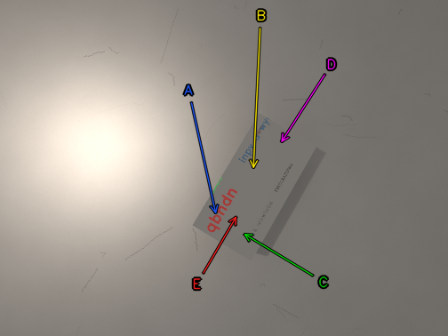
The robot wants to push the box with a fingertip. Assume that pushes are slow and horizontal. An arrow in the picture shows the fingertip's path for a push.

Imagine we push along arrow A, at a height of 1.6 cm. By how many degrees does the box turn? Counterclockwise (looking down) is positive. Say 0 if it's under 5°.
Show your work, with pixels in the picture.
The push goes from (191, 102) to (215, 212).
In the picture, it goes mostly down.
The center of mass is at (254, 184).
The push's line passes left of the center of mass.
Pushing down, left of the center of mass, turns it counterclockwise.
Answer: 21
